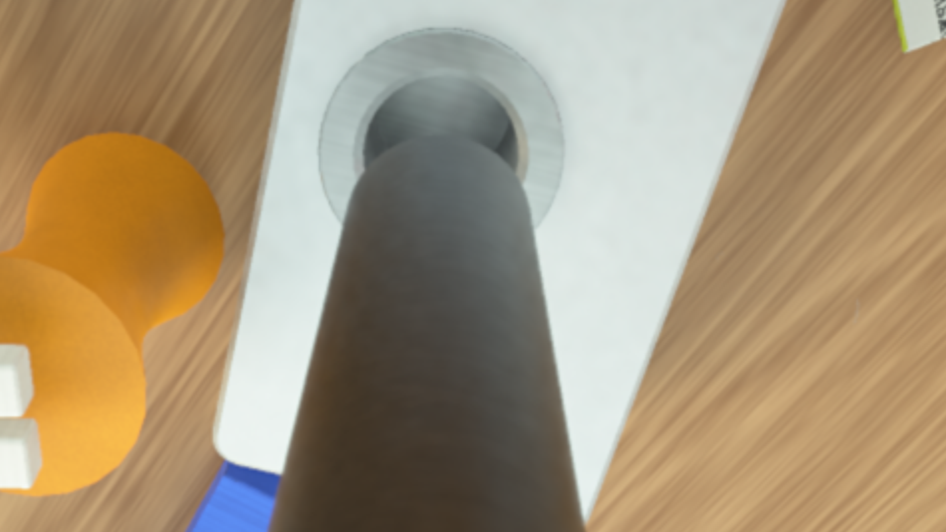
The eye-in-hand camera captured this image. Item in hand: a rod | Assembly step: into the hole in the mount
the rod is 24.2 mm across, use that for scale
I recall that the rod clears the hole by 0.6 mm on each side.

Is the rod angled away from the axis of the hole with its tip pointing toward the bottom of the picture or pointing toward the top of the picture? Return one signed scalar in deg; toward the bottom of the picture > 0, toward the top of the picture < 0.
-1
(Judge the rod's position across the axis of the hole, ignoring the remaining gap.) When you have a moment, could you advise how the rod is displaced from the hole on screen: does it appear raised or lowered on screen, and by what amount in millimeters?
Raised, 3 mm
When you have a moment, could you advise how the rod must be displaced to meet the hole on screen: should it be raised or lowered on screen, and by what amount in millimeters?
Lowered, 3 mm
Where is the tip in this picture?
x=437, y=228
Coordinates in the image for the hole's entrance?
x=440, y=158
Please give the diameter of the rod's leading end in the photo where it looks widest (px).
186 px
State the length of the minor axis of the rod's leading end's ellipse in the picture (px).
179 px
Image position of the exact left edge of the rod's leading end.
x=345, y=226
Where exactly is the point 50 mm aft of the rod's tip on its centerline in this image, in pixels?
x=431, y=401
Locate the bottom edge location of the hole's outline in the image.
x=438, y=234
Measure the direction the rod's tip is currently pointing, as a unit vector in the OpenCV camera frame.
[0.06, -0.50, 0.87]
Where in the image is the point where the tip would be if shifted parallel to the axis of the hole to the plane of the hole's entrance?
x=441, y=142
